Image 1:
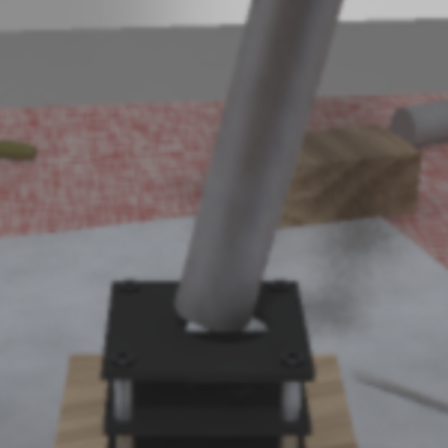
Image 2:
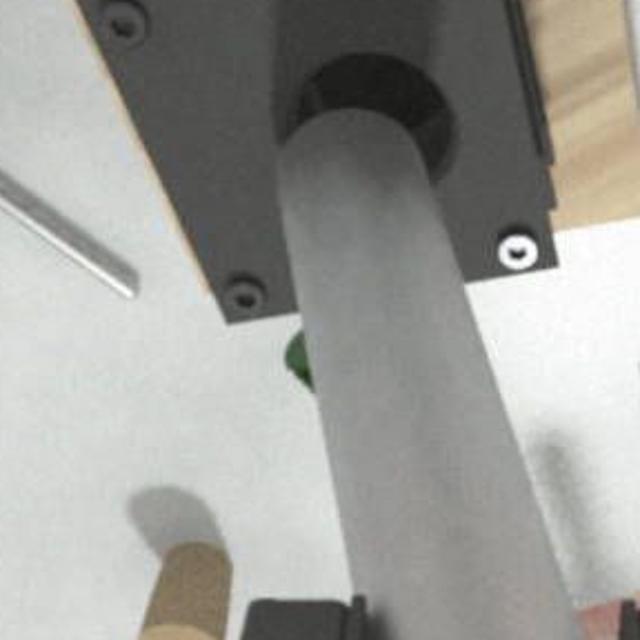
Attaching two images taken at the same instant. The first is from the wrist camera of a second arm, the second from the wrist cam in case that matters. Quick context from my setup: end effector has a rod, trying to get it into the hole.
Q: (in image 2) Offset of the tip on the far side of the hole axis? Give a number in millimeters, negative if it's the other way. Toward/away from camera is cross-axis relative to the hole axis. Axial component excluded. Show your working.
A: Image 2: tip at (350, 177), hole at (373, 131)
Image 1: tip at (212, 311), hole at (226, 322)
Let g be the gap along the axis, d the offset away from image 2's camera, and s the offset to the right in image 2
s ≈ -2.2 mm
In image 2 it looks 6.7 mm out along the axis: 0.51 g + 0.86 d + 0.01 s = 6.7
In image 1 it looks 2.9 mm out along the axis: 0.9 g - 0.41 d - 0.16 s = 2.9
Solving: g = 5.0 mm, d = 4.8 mm
Final answer: 4.8
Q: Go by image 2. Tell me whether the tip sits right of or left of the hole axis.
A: Left
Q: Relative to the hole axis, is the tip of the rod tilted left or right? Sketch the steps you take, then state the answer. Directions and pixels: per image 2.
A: Tip at (350, 177)
50 mm back along its center line: (410, 405)
If it were straight, that would be at (312, 415)
The difference has a component of 94.8 px right
At about 8.76 px/mm, that's 94.8 / 8.76 = 10.8 mm
Its rear end leans asin(10.8 / 50) = 12° that way, so its tip points left
Final answer: Left
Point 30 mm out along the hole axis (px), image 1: (229, 219)
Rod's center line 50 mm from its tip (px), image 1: (260, 136)
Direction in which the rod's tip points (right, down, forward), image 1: [-0.21, 0.82, 0.54]
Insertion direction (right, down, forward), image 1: [0.01, 0.86, 0.51]
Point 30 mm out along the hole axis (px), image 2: (355, 255)
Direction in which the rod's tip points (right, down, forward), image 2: [-0.22, -0.71, 0.67]
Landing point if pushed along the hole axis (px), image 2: (353, 158)
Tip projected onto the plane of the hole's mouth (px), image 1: (212, 328)
